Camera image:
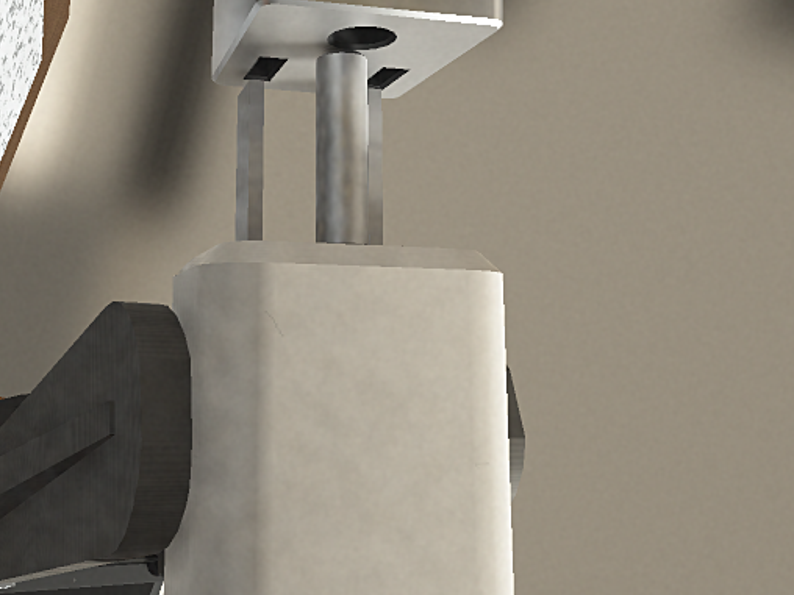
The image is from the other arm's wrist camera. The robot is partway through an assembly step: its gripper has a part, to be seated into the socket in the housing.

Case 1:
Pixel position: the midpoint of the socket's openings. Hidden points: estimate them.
[340, 59]
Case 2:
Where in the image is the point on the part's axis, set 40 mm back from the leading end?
[322, 484]
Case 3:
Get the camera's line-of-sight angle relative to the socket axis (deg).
71.3°
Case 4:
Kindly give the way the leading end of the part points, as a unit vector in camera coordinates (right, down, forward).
[0.02, -0.99, 0.16]
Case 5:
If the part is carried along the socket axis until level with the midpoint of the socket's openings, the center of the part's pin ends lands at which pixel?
[322, 69]
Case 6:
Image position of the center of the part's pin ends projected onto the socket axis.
[340, 64]
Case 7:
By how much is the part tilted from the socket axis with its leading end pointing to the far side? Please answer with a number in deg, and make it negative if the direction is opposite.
+0.4
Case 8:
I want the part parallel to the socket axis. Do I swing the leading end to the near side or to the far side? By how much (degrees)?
Near side, 0.4°
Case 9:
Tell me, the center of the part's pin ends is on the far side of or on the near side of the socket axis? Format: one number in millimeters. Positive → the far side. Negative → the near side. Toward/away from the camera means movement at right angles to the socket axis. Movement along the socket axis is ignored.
+3.2
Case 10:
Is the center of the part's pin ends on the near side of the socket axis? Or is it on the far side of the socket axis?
Far side
